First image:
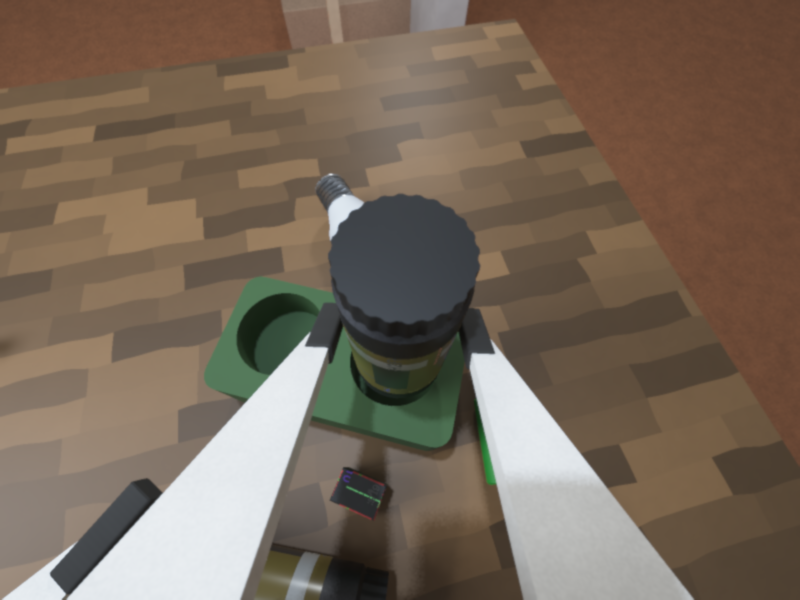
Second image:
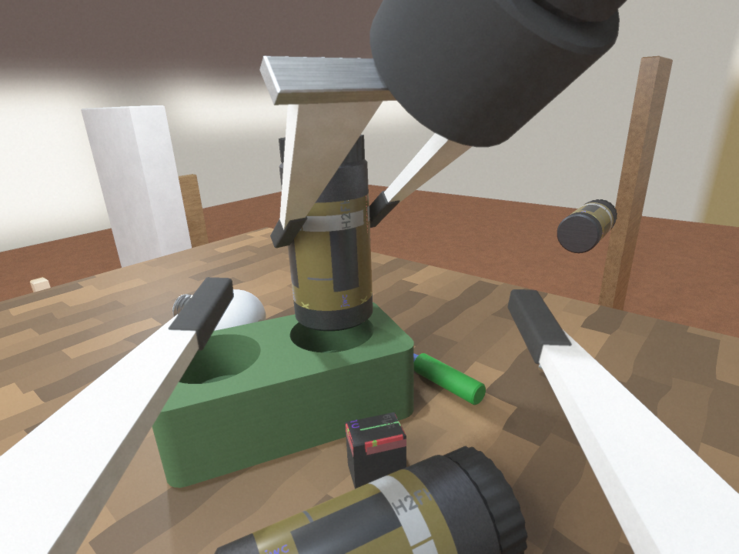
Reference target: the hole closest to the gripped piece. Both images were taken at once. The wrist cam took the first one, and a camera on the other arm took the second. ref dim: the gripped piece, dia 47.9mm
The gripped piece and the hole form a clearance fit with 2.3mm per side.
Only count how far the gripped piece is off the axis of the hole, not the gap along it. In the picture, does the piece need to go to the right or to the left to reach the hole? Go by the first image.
It needs to go to the left.
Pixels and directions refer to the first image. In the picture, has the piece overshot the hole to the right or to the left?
It has overshot to the right.
